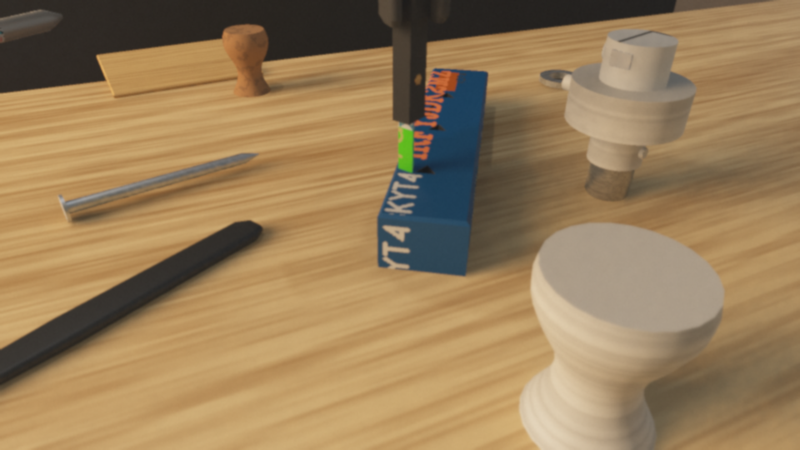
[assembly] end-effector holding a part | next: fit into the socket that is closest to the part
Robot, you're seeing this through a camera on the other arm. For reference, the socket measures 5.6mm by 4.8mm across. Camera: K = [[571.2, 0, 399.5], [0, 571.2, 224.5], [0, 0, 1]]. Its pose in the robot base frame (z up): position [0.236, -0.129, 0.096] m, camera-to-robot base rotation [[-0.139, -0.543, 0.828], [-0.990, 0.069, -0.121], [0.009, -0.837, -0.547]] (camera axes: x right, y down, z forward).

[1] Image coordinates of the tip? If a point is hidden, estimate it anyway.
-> [407, 168]
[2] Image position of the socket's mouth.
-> [425, 170]
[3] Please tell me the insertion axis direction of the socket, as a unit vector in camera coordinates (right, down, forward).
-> [-0.01, 0.84, 0.55]
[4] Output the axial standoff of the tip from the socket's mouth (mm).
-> 0.2 mm
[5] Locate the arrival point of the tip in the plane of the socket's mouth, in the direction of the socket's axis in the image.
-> [407, 169]
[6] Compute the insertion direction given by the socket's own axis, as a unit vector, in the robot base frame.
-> [0.00, 0.00, -1.00]
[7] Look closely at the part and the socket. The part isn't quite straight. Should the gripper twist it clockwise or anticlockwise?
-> anticlockwise
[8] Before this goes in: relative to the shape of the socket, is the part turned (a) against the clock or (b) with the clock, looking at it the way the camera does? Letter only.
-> b
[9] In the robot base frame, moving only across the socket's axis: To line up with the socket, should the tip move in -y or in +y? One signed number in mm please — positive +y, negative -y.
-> -5.1
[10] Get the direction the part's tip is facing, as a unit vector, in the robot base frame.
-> [0.00, 0.00, -1.00]
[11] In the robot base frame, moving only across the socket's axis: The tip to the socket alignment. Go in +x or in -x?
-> -x
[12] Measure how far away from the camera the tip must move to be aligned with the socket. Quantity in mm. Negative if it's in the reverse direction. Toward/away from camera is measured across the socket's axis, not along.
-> -0.4
